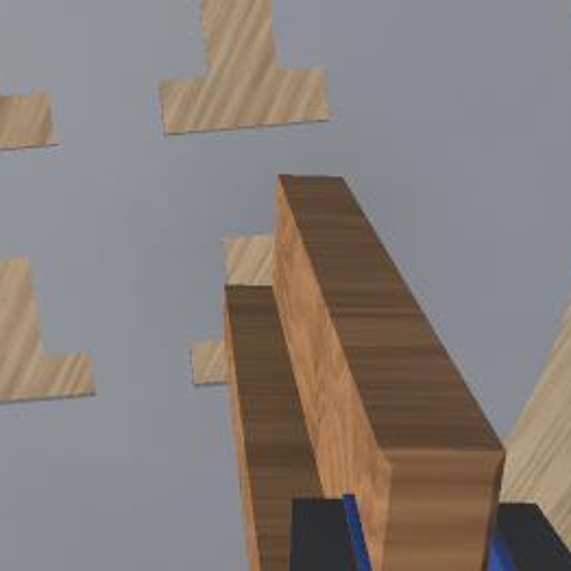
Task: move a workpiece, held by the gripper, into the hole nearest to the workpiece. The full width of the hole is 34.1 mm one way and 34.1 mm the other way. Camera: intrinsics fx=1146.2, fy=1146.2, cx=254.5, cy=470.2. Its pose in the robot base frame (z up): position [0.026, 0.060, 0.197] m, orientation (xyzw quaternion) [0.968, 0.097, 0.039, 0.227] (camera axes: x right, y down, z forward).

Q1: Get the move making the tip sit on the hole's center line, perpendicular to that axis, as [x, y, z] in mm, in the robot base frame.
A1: [-5.1, -17.2, 0.0]

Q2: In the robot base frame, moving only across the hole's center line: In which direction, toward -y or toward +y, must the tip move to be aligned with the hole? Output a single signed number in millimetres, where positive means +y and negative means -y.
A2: -17

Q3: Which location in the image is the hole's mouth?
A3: [261, 310]

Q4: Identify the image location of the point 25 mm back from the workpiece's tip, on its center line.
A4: [317, 290]

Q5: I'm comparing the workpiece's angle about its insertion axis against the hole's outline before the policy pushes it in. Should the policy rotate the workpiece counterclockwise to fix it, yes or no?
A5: Yes.

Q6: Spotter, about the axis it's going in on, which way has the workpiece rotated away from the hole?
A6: Clockwise

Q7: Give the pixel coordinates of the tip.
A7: [304, 254]

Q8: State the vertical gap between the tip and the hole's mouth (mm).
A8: 10 mm

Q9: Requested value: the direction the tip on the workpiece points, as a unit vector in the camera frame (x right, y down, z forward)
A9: [-0.06, -0.45, 0.89]

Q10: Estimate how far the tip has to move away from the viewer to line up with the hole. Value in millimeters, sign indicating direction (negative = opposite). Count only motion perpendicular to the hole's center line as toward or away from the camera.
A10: 14

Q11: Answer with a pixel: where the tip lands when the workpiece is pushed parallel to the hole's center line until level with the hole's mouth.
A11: [301, 240]
